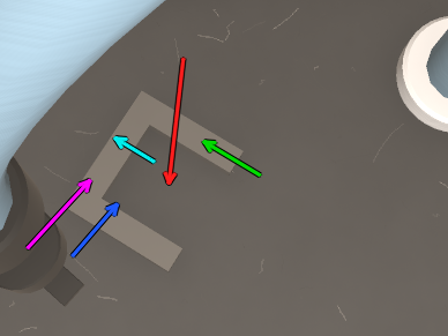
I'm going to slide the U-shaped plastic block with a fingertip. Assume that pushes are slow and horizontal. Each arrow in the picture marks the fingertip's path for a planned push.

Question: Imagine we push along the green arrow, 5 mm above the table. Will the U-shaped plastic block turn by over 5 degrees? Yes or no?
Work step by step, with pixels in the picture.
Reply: The push goes from (259, 174) to (204, 142).
In the picture, it goes mostly left.
The center of mass is at (144, 173).
The push's line passes above the center of mass.
Pushing left, above the center of mass, turns it counterclockwise.
Answer: Yes
